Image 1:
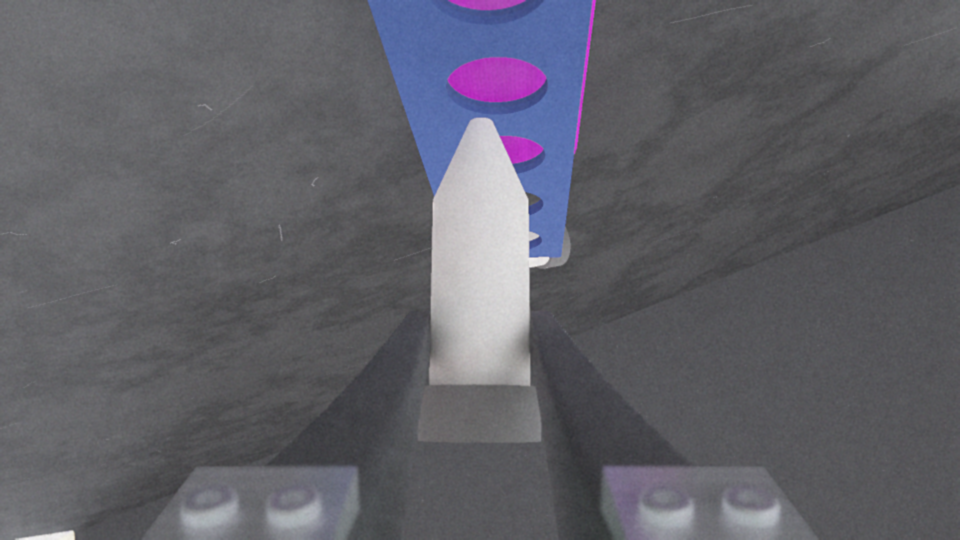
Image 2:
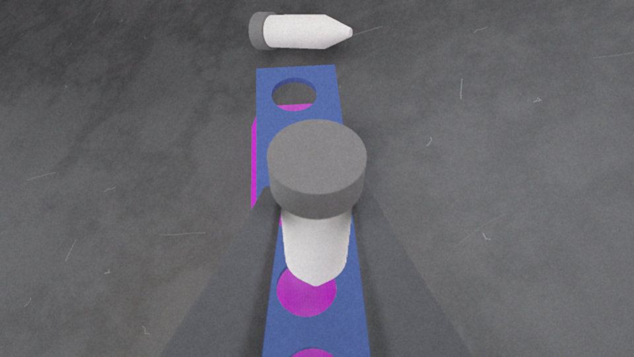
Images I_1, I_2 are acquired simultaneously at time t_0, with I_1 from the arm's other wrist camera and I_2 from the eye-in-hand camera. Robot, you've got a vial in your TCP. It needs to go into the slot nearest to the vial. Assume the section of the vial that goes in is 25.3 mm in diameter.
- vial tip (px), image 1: (481, 122)
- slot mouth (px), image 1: (496, 87)
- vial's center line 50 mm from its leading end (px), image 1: (480, 302)
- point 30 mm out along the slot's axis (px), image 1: (497, 185)
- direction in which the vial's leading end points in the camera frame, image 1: [0.01, -0.98, 0.22]
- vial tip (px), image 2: (315, 279)
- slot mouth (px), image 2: (306, 286)
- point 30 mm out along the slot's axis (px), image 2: (305, 261)
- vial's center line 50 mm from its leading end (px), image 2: (316, 217)
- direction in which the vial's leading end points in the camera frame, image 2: [-0.01, 0.63, 0.78]
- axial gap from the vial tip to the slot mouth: 11.7 mm
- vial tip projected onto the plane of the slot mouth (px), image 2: (315, 288)
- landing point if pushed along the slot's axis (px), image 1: (481, 85)
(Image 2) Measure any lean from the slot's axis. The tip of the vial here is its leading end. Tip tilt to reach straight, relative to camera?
5° away from the camera.
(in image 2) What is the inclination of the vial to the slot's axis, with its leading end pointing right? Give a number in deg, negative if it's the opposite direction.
0
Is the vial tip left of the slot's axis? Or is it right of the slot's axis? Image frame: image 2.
right
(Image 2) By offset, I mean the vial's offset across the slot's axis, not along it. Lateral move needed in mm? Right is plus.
-4.4 mm
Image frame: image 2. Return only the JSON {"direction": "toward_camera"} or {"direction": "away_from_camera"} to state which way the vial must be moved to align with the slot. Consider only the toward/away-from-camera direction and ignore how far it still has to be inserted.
{"direction": "away_from_camera"}
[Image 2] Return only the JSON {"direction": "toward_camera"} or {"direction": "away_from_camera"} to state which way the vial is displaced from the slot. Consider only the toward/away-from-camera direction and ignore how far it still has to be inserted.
{"direction": "toward_camera"}
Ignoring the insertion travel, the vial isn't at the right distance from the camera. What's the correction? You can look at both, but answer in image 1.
Move it farther from the camera.
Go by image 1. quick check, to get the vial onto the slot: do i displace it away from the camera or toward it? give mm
away from the camera, 1.2 mm
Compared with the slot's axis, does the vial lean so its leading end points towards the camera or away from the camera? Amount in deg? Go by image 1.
towards, 5°
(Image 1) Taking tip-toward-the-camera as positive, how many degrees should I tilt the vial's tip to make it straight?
-5 degrees
